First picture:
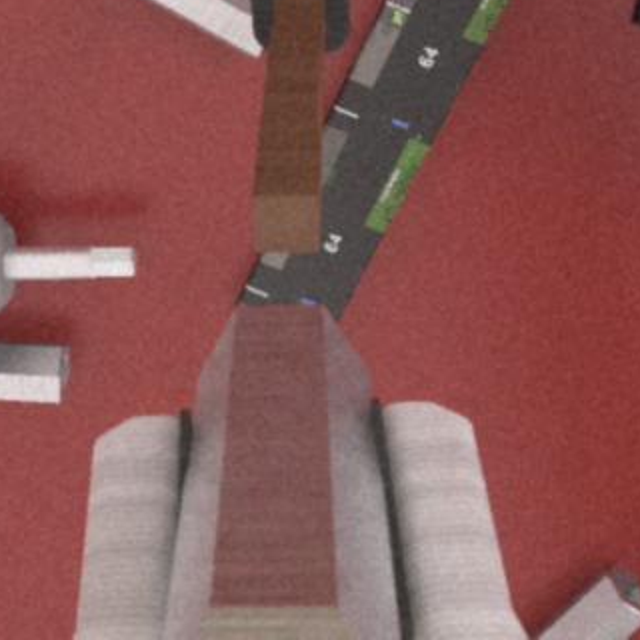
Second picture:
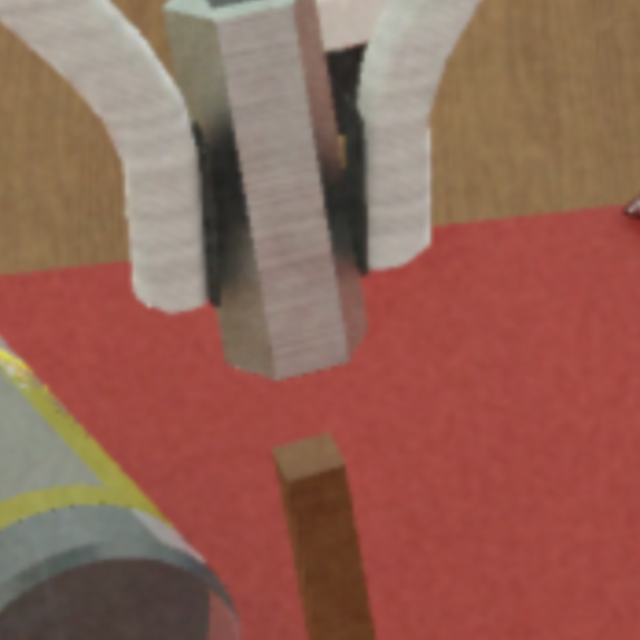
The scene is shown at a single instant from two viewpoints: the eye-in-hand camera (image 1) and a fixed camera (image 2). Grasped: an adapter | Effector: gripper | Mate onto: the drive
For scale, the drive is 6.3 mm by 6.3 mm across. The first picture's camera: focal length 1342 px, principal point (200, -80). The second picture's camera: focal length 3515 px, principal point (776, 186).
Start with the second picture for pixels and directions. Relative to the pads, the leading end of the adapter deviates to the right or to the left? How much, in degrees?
2 degrees right
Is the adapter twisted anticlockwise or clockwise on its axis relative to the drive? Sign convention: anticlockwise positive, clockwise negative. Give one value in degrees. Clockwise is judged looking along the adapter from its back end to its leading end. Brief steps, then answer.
Across its leading end, its midline runs from (230, 365) to (364, 332)
Matched to the drive, that would run from (230, 365) to (364, 332)
So it's rolled about 0°
=> 0
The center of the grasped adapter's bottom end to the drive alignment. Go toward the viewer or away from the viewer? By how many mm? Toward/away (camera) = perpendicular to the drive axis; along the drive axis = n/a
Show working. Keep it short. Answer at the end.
The second picture: leading end at (297, 349), drive at (308, 456)
The first picture: leading end at (283, 372), drive at (285, 224)
Let g be the gap along the axis, d the offset away from the second picture's camera, and s the offset to the right in the second picture
s ≈ 0.9 mm
In the second picture it looks 10.9 mm out along the axis: 0.8 g + 0.6 d = 10.9
In the first picture it looks 12.5 mm out along the axis: 0.54 g - 0.84 d + 0.04 s = 12.5
Solving: g = 16.7 mm, d = -4.1 mm
=> 4.1 mm away
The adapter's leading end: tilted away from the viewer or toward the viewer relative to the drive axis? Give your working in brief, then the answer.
Leading end at (297, 349)
30 mm back along its center line: (252, 75)
If it were straight, that would be at (252, 98)
The difference has a component of 27.1 px away from the viewer
At about 5.25 px/mm, that's 27.1 / 5.25 = 5.2 mm
Its back end leans asin(5.2 / 30) = 10° that way, so its leading end points toward the viewer
=> toward
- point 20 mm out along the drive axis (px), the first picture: (277, 356)
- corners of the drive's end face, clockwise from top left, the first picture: (251, 196), (316, 195), (320, 252), (255, 253)
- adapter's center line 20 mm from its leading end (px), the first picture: (282, 512)
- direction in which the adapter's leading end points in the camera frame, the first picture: [0.07, -0.17, 0.98]
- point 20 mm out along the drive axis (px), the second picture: (280, 301)
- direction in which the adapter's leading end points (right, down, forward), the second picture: [0.09, 0.91, 0.40]
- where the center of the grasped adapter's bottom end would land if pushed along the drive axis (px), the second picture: (321, 478)
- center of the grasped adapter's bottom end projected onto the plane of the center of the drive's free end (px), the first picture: (290, 262)
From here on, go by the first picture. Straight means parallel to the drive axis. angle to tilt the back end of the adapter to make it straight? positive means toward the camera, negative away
-10°
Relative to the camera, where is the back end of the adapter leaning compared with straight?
Toward the camera
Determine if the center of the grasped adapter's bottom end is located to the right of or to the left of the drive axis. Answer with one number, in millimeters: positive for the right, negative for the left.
0.7
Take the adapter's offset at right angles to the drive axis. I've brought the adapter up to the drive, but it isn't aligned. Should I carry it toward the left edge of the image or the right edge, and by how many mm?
The left edge, 0.7 mm
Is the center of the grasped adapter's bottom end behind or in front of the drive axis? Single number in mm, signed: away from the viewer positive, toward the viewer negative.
4.2
